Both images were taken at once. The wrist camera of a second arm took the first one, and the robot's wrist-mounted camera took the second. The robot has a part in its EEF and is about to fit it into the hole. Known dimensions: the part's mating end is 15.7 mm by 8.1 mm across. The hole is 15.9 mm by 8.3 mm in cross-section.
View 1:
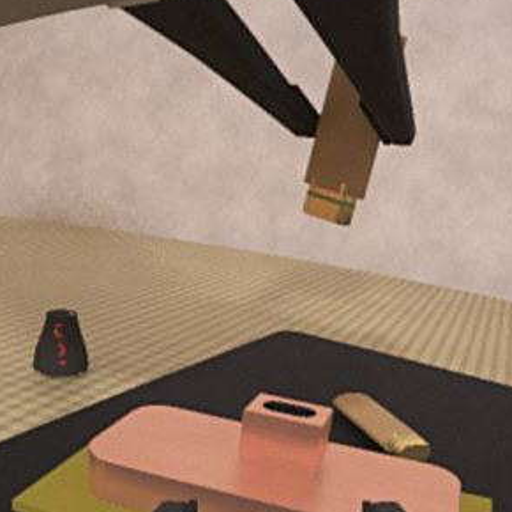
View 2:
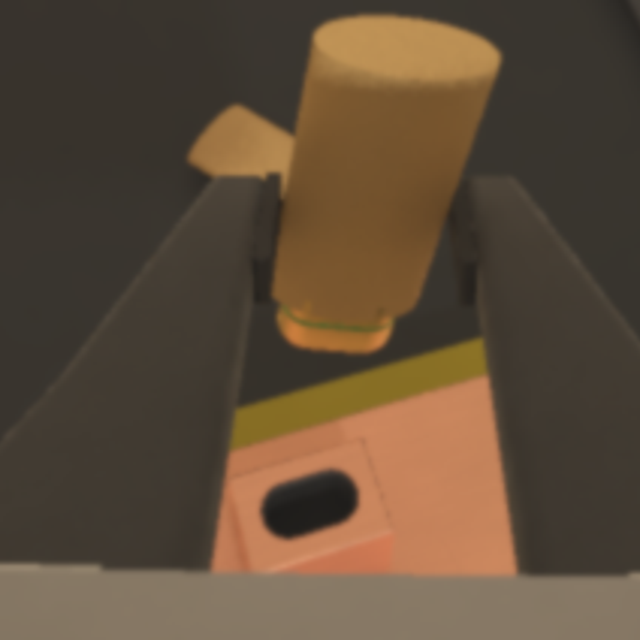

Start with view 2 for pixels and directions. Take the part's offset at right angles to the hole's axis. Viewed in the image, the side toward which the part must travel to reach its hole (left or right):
Left
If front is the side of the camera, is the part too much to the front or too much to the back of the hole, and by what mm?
Too much to the back, 1 mm.
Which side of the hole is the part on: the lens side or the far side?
the far side
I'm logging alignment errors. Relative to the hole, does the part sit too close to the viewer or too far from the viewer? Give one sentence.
It sits too far from the viewer.
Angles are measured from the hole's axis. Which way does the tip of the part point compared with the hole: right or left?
Left
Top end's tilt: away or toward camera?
away
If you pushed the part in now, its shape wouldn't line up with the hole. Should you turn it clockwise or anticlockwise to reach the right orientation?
Turn it anticlockwise.
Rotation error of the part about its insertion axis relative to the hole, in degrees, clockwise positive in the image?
+19
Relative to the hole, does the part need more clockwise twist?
No.
